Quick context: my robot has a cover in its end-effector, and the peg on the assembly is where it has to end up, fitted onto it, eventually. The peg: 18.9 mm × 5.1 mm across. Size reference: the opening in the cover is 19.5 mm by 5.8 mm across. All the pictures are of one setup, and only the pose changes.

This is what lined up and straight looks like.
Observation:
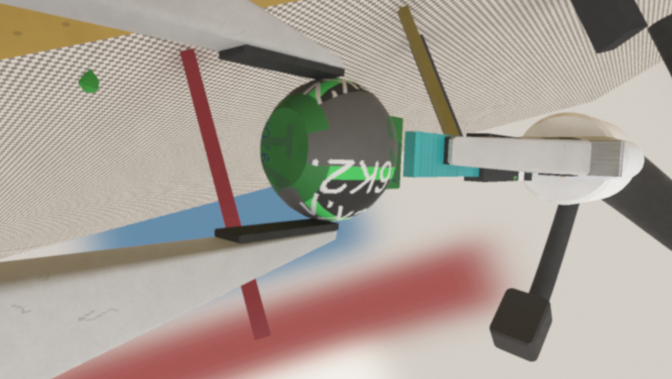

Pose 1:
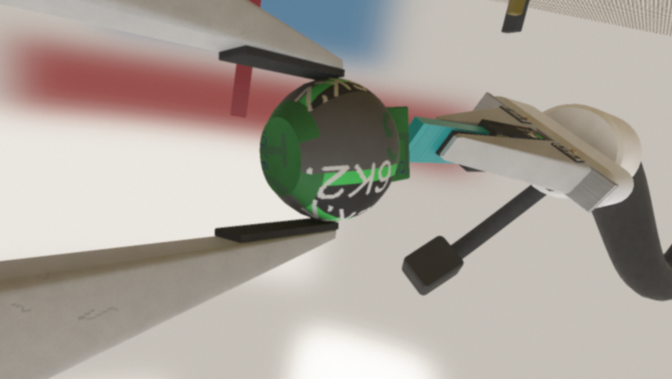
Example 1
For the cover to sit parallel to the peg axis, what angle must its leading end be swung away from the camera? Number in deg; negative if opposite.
+5.5
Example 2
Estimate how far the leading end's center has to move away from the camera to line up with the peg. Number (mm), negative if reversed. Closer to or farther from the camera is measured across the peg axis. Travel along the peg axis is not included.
+1.8
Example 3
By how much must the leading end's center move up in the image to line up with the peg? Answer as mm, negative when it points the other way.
+1.6
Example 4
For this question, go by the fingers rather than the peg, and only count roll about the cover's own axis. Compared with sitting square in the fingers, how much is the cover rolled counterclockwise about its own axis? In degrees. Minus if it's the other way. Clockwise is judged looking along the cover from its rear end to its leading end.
-0.4
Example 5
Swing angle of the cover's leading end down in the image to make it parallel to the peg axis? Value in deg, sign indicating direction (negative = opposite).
+7.4
